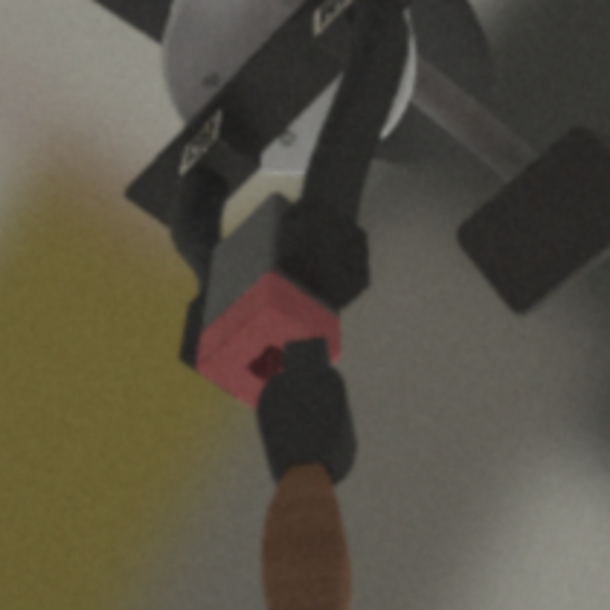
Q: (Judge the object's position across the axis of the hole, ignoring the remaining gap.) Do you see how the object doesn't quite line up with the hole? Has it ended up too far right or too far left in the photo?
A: It's ended up too far right.

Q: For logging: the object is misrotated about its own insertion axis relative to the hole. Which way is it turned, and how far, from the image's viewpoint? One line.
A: clockwise 38.5 degrees

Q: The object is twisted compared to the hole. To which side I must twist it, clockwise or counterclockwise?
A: Counterclockwise

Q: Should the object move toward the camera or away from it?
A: away

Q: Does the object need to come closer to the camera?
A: No.
